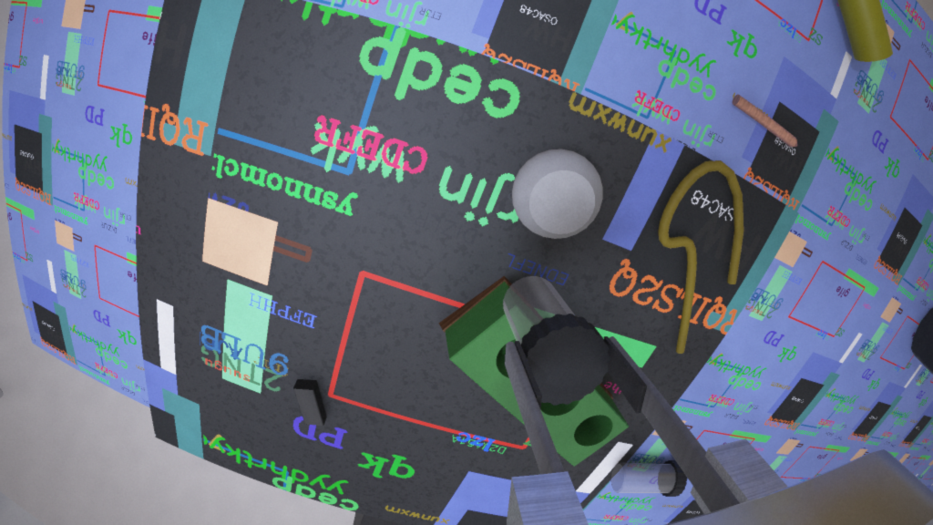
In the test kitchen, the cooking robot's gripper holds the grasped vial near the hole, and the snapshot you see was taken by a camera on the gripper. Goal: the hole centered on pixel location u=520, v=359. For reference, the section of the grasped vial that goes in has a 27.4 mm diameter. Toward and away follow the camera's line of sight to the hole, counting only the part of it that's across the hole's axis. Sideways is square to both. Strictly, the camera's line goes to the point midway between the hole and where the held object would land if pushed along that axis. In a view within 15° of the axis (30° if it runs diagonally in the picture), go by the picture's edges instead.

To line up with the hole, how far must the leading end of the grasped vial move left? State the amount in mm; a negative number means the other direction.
17.9

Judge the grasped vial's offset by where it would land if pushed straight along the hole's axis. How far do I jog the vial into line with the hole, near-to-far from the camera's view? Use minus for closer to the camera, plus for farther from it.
+41.7 mm

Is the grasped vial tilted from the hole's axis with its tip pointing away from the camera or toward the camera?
Away

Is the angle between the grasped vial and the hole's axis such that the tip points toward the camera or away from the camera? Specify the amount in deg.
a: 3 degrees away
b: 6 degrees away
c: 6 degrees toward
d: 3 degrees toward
a

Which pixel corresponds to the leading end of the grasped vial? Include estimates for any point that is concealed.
[530, 301]

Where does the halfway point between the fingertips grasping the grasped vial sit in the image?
[561, 350]

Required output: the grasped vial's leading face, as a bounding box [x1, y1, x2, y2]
[505, 278, 554, 324]

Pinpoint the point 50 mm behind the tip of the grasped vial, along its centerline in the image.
[557, 350]

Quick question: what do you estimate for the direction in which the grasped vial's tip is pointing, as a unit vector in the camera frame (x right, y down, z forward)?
[-0.09, -0.30, 0.95]

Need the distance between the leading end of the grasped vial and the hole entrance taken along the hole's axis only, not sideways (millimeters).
18.8 mm

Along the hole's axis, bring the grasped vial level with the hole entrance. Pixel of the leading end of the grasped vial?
[521, 286]

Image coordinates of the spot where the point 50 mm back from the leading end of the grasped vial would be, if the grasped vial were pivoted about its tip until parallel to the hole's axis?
[559, 354]
